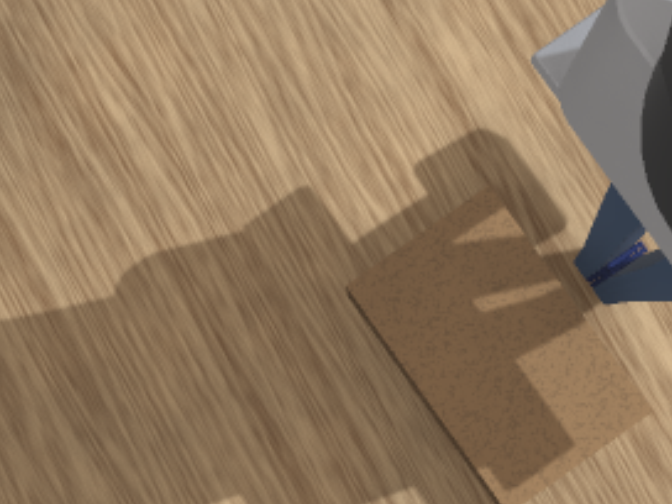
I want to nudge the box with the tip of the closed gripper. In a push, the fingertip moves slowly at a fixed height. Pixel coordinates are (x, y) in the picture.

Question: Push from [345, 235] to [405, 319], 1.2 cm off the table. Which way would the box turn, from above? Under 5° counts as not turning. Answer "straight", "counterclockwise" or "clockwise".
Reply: counterclockwise
